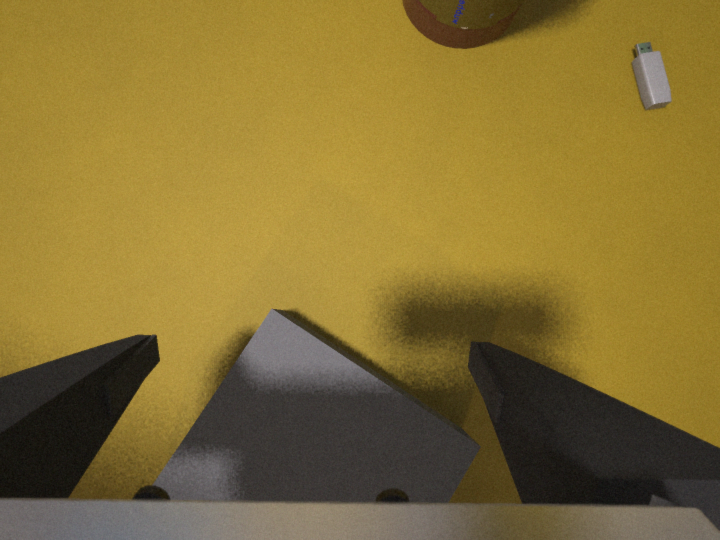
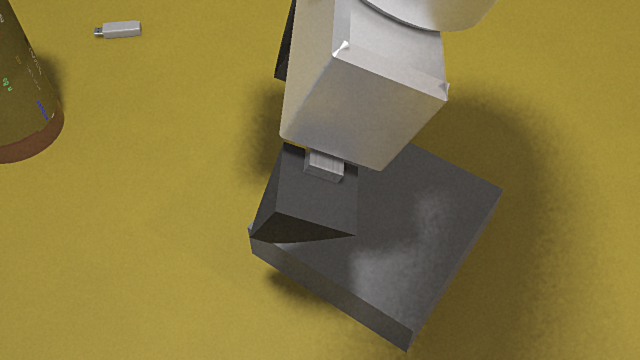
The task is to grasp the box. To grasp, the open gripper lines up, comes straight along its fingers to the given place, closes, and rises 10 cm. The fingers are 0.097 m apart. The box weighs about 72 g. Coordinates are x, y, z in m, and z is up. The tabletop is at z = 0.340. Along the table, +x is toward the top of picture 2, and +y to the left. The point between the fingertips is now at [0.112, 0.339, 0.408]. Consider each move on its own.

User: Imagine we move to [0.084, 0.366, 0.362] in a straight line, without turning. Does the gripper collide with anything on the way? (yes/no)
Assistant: no

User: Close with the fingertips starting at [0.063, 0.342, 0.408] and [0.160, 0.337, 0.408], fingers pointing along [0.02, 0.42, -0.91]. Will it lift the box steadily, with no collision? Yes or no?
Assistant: No

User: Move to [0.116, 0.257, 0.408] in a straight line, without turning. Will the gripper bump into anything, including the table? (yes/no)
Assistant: no

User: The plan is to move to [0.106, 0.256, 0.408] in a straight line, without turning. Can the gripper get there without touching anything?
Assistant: Yes
